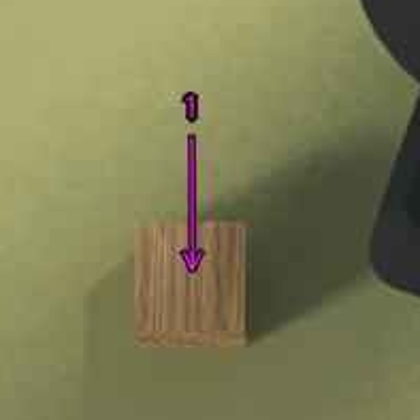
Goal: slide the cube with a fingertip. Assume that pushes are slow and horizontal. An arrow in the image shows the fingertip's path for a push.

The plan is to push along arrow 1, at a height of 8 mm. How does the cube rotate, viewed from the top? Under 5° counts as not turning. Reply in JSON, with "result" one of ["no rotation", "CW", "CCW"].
{"result": "no rotation"}
